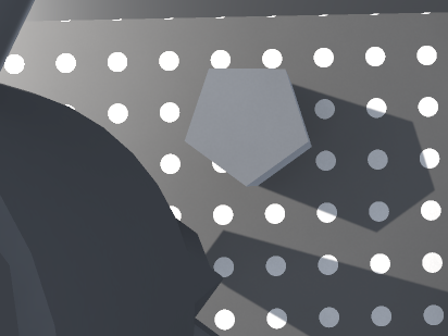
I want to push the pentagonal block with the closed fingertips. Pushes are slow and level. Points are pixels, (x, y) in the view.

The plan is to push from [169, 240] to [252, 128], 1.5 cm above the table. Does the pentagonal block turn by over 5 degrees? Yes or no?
No
